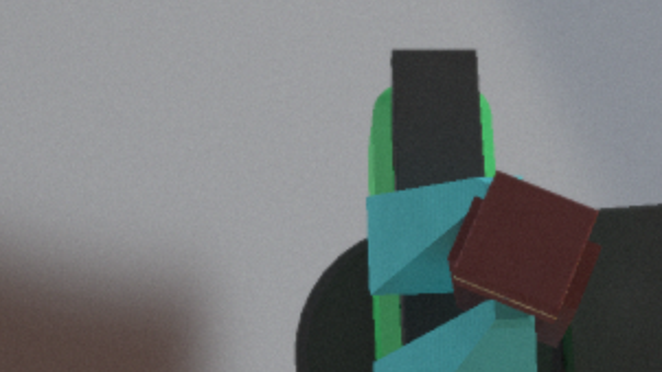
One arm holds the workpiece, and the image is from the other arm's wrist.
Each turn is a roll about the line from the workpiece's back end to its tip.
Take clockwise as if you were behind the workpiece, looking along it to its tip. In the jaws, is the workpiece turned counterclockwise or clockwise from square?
counterclockwise
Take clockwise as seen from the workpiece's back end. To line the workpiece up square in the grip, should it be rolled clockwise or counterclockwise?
clockwise
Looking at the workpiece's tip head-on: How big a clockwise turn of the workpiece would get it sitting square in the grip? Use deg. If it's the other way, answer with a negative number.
-27
